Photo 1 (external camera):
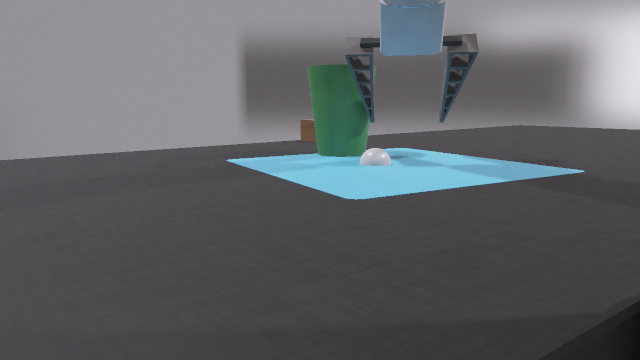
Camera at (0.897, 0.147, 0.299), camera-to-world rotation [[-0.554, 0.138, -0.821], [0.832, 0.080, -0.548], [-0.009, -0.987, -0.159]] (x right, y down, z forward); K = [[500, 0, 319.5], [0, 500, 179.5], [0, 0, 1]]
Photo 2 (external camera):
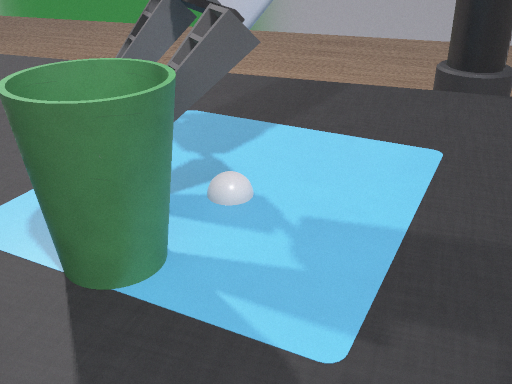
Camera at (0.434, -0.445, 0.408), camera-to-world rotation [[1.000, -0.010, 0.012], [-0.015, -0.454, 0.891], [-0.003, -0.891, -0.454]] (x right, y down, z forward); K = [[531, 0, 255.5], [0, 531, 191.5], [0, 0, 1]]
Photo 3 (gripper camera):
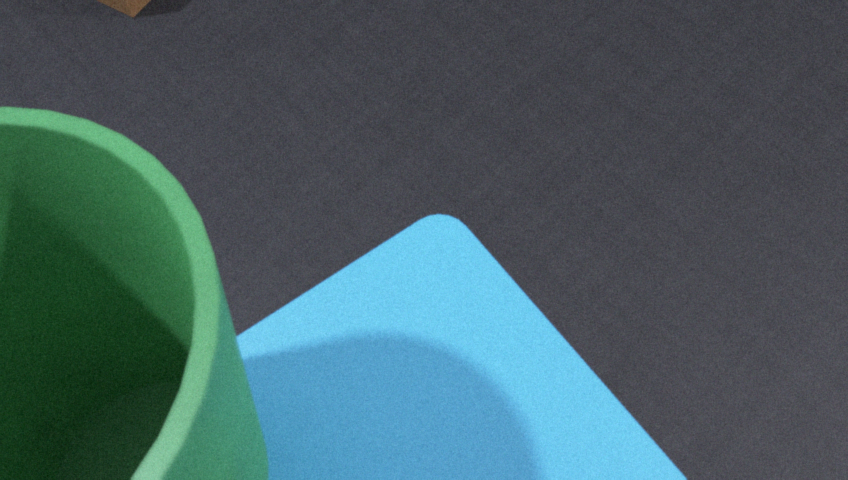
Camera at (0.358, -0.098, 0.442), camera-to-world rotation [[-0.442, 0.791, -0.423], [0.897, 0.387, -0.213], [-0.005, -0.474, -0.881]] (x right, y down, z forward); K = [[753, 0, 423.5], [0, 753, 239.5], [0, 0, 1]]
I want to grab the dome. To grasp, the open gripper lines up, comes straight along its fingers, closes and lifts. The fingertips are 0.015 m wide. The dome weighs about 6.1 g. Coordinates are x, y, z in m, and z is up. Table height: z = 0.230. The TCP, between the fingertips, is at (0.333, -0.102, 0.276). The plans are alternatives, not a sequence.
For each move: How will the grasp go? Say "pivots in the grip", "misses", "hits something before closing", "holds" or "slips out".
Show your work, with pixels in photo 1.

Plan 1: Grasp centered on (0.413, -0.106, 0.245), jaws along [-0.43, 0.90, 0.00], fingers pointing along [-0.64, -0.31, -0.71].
Open fingertips: (337, 148) and (408, 148)
Their height above the table: 0.015 m
Way in: clear.
The fingers overlap it by 0.009 m from their tips.
They meet a corner or a slope.
That's too steep for friction to hold.
Answer: slips out

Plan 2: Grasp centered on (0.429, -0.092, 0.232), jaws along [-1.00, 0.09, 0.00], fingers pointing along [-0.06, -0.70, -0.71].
Open fingertips: (357, 167) and (396, 159)
Their height above the table: 0.002 m
Way in: a finger hits the table at (403, 162).
Answer: hits something before closing
